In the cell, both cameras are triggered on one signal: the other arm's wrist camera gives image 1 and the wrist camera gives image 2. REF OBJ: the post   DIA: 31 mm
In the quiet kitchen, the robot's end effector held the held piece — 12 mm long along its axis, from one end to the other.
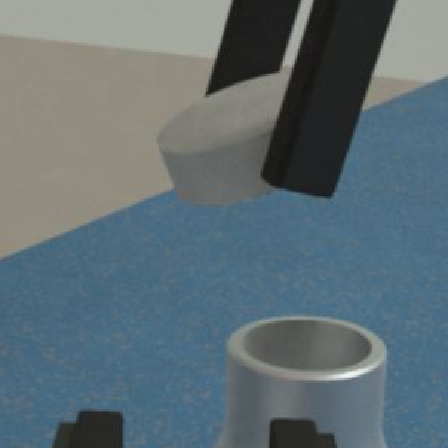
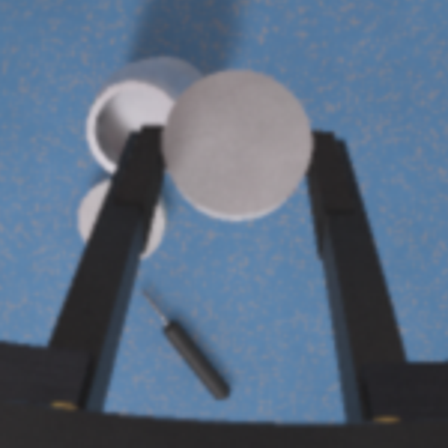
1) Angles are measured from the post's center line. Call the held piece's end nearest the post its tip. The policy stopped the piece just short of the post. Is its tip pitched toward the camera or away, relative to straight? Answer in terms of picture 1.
Its tip is pitched away from the camera.
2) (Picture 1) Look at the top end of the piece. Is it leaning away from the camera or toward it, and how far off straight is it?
Toward the camera, 8 degrees
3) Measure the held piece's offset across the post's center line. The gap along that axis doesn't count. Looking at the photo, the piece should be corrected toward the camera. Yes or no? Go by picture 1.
Yes
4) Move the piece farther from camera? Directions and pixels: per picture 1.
No
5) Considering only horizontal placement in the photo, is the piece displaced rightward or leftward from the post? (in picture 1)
It's displaced leftward.
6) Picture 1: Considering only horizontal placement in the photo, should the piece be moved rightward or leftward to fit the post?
It should be moved rightward.
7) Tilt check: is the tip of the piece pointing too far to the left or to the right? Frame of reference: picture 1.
right
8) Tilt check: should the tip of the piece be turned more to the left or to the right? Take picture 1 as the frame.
left
